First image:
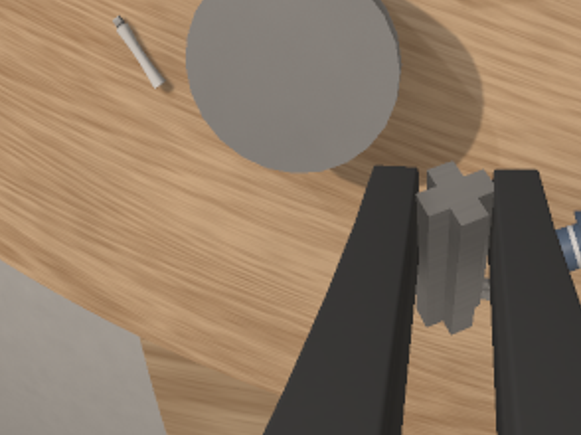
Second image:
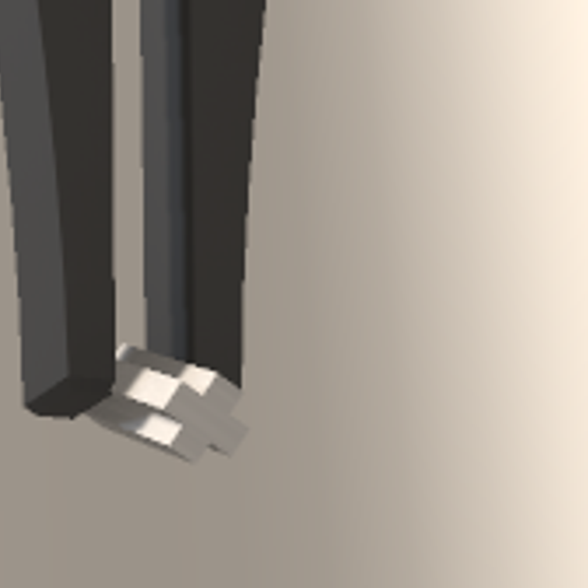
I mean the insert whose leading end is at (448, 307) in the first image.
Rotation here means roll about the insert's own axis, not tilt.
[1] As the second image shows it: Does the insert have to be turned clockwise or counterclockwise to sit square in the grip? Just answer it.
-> counterclockwise
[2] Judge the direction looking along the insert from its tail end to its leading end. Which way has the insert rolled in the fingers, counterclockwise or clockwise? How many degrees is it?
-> 28° counterclockwise
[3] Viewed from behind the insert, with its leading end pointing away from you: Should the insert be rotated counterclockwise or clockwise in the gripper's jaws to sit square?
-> clockwise
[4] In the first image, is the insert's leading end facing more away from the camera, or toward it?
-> away
